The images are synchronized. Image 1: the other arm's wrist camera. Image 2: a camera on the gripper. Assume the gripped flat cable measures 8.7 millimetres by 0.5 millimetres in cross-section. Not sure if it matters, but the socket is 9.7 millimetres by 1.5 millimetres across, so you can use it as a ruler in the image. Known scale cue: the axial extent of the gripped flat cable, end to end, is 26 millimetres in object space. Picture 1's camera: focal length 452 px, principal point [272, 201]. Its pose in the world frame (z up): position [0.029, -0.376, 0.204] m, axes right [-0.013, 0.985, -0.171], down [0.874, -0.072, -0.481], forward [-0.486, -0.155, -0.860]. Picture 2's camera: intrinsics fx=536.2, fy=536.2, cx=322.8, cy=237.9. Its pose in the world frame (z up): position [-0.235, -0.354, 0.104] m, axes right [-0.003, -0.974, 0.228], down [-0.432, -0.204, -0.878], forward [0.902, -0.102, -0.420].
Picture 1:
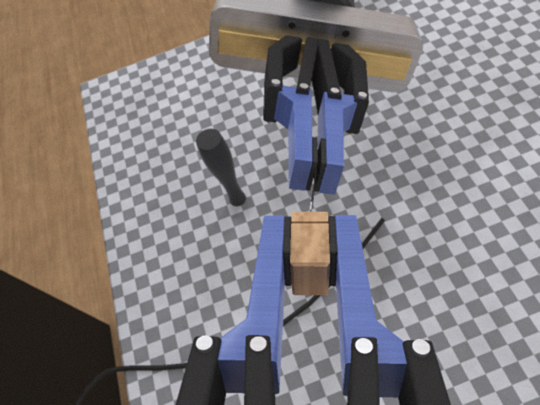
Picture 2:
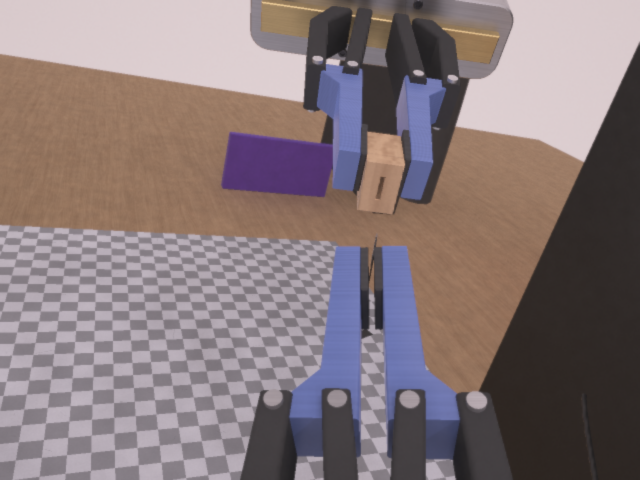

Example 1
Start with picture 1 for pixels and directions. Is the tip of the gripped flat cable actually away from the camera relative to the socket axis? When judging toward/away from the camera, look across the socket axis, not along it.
yes
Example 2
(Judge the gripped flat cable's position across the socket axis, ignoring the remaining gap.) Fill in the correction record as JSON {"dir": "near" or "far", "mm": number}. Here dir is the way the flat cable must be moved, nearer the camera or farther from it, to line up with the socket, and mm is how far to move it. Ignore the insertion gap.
{"dir": "near", "mm": 12.4}
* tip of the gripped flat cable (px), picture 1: [310, 213]
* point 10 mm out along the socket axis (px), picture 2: [381, 203]
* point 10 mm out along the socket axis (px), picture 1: [309, 209]
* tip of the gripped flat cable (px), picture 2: [374, 244]
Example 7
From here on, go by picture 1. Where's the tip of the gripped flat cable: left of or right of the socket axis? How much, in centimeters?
right, 0.03 cm
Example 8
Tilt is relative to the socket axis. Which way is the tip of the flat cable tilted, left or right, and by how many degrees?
Left, 7.8 degrees
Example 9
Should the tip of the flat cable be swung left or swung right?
It should be swung right.
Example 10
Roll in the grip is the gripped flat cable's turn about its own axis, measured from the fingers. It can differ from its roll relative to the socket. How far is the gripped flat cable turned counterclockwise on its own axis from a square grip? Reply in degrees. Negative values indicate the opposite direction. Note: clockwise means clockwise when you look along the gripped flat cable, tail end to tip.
-10.9
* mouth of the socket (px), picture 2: [380, 188]
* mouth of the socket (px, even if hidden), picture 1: [309, 228]
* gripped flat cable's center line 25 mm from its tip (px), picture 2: [370, 272]
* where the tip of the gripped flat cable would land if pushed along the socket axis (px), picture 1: [310, 246]
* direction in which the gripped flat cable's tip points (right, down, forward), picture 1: [-0.16, 0.90, -0.40]
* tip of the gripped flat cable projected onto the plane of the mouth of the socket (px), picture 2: [373, 215]
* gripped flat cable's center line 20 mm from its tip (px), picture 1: [316, 174]
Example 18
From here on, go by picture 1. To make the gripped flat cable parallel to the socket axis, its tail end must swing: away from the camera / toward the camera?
away
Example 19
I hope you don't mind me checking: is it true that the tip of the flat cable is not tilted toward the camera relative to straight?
Yes
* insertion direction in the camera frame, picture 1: [-0.05, 0.75, -0.65]
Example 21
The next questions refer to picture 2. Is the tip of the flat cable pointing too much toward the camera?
No
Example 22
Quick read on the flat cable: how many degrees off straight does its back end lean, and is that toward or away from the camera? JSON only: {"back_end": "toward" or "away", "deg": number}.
{"back_end": "toward", "deg": 17.8}
